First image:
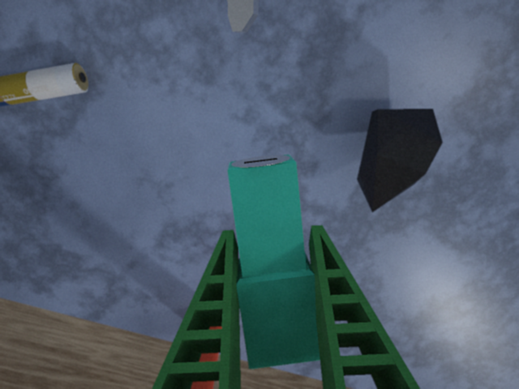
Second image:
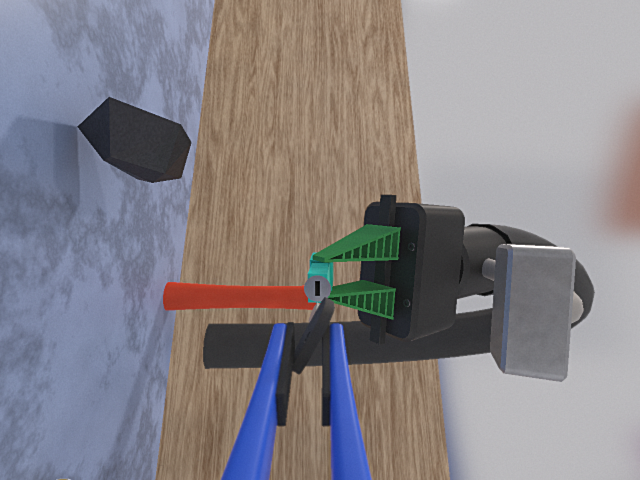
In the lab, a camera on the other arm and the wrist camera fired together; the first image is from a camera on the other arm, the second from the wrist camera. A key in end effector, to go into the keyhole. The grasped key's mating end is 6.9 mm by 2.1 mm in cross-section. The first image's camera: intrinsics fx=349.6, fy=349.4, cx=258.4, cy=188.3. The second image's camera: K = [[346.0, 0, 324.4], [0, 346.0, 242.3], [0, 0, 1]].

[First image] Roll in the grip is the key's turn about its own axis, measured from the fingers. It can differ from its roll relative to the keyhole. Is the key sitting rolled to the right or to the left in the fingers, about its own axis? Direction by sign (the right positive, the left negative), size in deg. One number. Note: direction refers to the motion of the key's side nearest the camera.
-29
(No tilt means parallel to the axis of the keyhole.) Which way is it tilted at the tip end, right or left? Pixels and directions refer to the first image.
left
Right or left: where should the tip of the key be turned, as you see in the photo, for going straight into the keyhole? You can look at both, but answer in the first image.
right
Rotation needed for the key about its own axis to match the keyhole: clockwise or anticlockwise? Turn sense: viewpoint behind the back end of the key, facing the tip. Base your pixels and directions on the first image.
Anticlockwise
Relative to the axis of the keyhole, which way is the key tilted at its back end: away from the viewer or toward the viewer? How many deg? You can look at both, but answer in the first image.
3 degrees toward
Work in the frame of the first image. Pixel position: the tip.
(239, 32)
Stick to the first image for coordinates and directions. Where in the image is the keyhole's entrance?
(260, 160)
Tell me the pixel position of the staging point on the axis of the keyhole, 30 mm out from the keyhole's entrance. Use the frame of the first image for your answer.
(242, 12)
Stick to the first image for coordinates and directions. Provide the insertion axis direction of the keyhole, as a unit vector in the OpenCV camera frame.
[0.12, 0.96, 0.24]
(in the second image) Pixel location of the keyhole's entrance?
(317, 288)
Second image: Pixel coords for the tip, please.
(315, 309)
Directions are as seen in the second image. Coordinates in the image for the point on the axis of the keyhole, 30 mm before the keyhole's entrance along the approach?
(311, 310)
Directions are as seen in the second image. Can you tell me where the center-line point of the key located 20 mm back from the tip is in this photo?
(314, 321)
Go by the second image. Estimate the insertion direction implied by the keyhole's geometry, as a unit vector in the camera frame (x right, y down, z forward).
[0.05, -0.15, 0.99]
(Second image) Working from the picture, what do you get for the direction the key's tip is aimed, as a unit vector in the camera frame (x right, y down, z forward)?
[0.00, -0.01, 1.00]
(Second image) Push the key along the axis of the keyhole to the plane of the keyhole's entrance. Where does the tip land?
(319, 290)
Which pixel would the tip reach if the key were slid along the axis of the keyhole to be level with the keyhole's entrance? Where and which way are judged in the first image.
(255, 162)
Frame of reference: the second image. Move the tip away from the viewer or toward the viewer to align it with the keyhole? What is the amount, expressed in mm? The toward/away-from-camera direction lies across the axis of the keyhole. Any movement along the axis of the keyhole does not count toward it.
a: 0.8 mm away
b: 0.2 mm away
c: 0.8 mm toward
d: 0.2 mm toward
c
